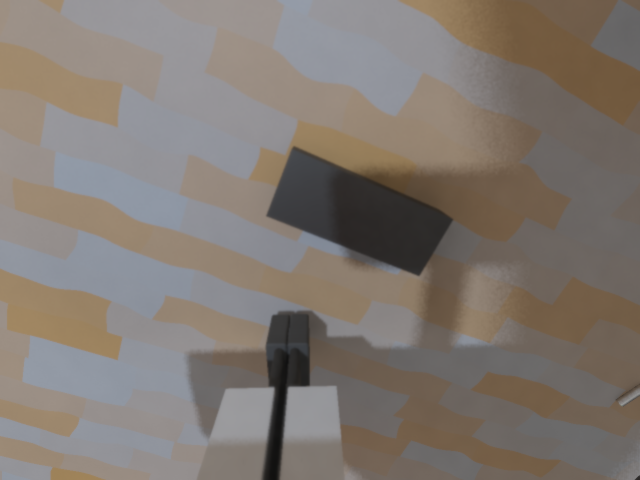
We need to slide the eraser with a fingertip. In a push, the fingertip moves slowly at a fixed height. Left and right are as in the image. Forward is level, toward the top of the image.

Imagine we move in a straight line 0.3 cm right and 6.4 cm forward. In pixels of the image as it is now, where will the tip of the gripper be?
[294, 180]

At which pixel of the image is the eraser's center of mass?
[357, 212]

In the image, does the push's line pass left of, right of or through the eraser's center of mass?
Left of it

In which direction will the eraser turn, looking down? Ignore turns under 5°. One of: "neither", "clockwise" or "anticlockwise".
clockwise
